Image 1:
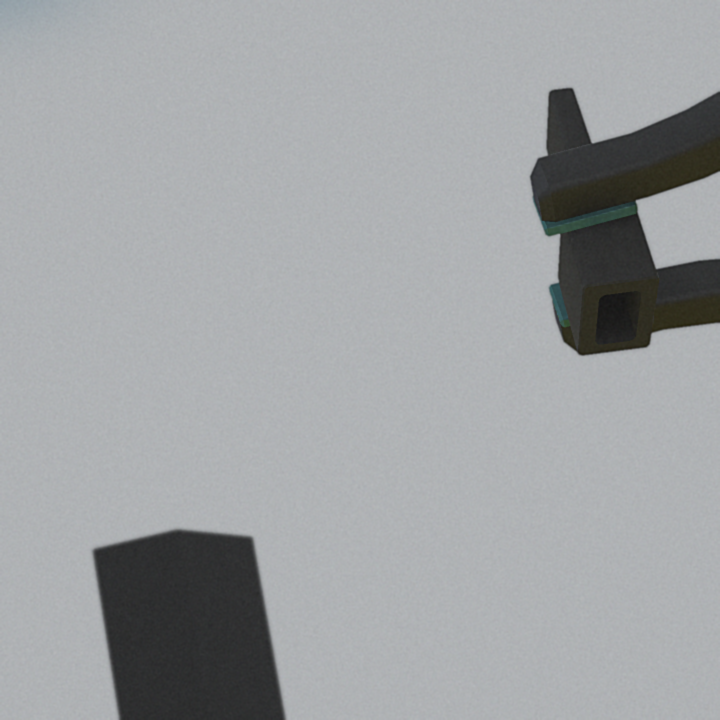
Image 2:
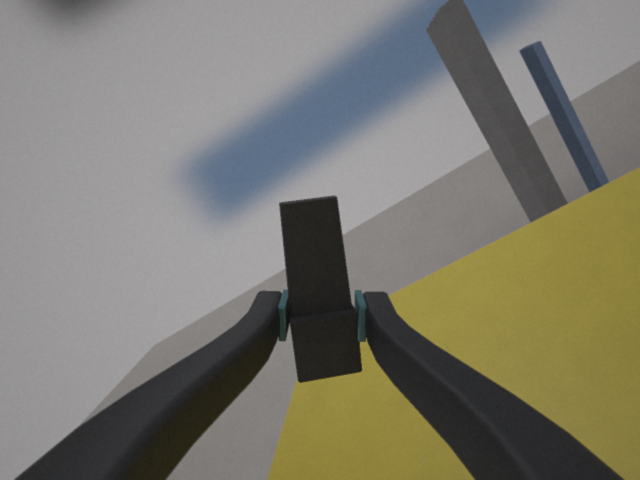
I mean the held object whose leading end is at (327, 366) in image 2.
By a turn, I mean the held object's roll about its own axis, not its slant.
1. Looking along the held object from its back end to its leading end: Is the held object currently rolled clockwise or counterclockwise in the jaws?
counterclockwise

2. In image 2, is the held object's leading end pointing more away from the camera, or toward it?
away

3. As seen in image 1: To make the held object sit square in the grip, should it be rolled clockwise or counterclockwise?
counterclockwise
